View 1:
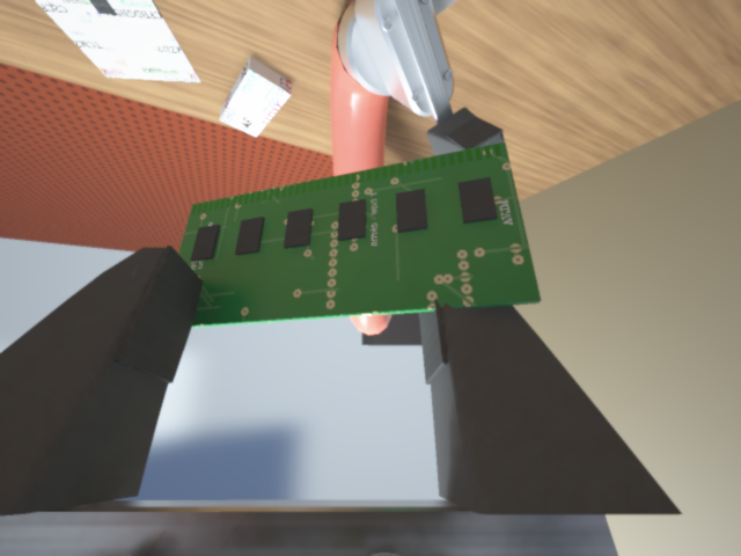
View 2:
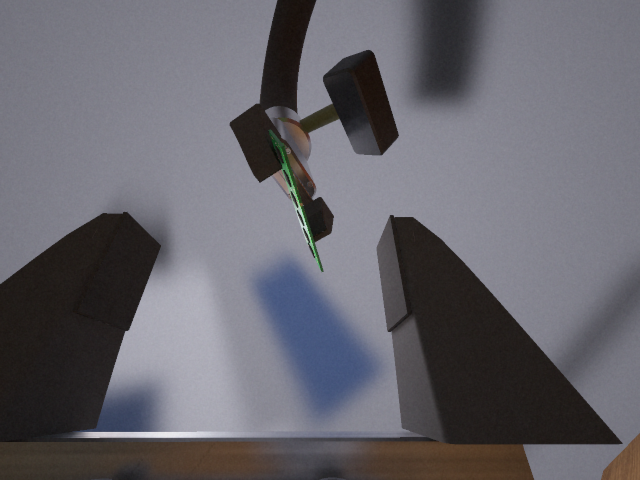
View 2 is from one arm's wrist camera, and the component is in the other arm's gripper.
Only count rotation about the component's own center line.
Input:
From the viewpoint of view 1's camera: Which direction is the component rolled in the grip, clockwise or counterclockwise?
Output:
counterclockwise
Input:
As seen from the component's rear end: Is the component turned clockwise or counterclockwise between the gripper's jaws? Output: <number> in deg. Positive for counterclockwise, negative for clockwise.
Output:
+17
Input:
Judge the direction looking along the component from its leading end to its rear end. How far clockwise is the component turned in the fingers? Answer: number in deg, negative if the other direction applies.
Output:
+17
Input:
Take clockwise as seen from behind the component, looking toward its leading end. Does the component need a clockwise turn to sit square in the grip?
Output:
yes
